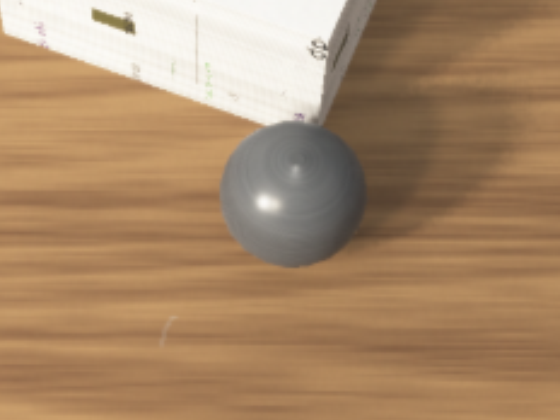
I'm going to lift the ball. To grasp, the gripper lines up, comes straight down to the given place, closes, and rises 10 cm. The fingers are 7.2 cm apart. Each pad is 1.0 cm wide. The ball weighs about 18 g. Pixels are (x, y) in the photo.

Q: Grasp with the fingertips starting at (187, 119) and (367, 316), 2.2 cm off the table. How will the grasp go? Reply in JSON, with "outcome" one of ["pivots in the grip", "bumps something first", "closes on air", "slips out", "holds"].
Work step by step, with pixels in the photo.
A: Way in: clear.
The fingers overlap it by 1.6 cm from their tips.
Width at the pads: 3.6 cm
Once gripped, the pads press on it about 20° from head-on.
Weight: about 18 g
Center of mass: (293, 194), 0.8 cm horizontally from the middle of where it's gripped
The pads can hold that.
Answer: {"outcome": "holds"}
